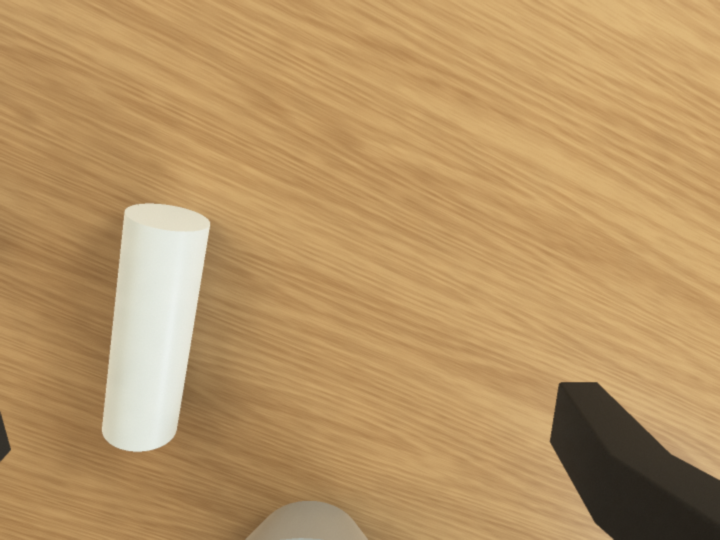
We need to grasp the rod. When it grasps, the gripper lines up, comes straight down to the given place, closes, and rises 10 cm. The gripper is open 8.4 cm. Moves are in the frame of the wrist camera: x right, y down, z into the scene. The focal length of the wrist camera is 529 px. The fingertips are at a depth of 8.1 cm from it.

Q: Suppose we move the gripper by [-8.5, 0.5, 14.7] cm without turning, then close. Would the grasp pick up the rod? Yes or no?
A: Yes

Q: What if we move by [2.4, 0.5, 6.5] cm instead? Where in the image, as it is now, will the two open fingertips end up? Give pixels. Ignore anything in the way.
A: [252, 369] and [555, 366]

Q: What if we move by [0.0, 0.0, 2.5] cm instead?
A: [88, 384] and [508, 379]
